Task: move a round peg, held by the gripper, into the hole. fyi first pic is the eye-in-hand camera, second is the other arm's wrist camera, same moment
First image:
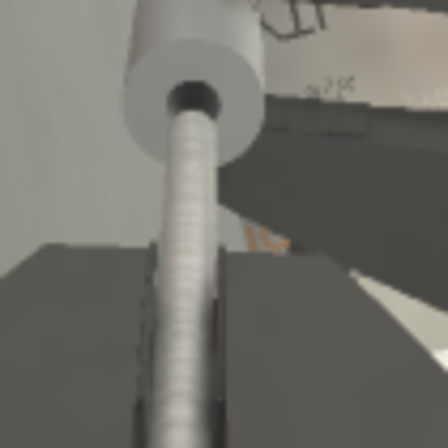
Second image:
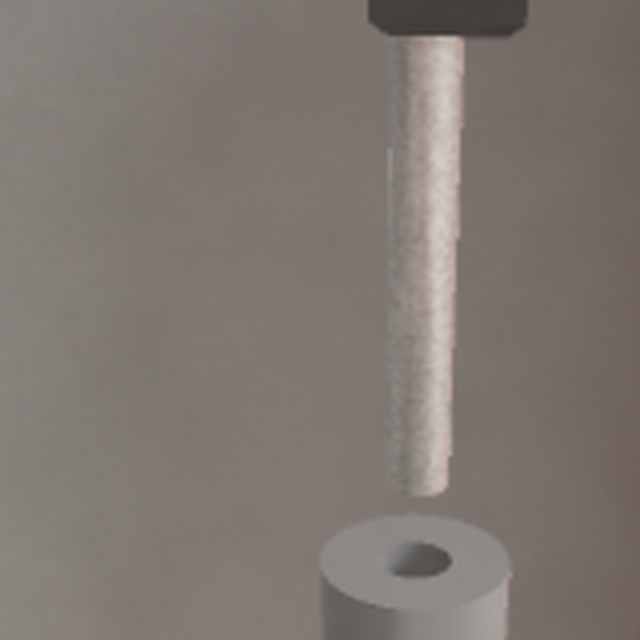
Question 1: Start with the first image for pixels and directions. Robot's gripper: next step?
It's lined up and straight, so push it straight in.
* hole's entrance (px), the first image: (193, 105)
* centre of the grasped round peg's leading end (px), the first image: (192, 132)
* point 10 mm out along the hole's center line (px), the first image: (191, 150)
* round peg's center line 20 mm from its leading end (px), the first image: (187, 237)
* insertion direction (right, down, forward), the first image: [-0.01, -0.44, 0.90]
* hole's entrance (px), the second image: (414, 559)
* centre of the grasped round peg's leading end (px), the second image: (416, 482)
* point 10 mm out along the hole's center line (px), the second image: (418, 430)
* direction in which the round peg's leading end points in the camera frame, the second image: [-0.03, 0.83, 0.56]
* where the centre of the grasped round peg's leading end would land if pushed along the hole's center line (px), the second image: (414, 559)
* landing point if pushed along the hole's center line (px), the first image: (193, 105)
